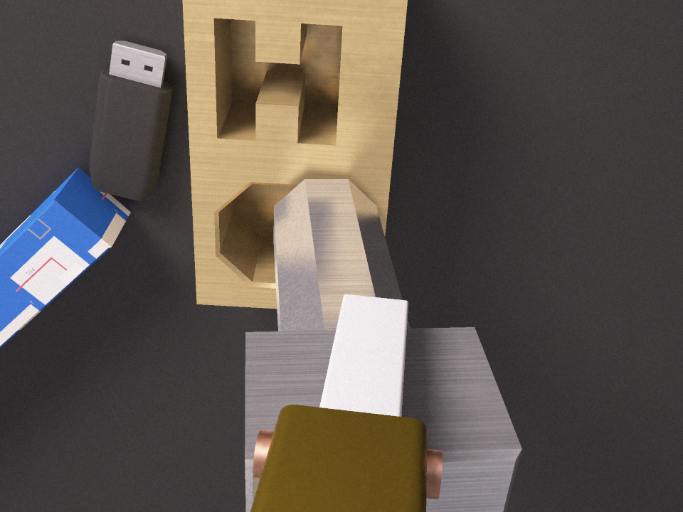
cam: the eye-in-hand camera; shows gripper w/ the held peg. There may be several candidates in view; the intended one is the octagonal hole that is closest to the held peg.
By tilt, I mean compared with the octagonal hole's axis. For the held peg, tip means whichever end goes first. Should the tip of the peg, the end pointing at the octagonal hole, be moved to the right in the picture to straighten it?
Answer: Yes
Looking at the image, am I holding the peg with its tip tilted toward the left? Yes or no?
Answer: Yes
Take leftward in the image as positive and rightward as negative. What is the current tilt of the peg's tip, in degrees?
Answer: 7°
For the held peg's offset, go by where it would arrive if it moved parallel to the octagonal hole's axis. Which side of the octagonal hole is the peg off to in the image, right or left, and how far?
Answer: Right, 11.9 mm
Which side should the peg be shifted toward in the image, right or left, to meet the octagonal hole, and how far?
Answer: Left, 11.9 mm
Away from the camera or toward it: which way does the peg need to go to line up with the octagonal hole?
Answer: away
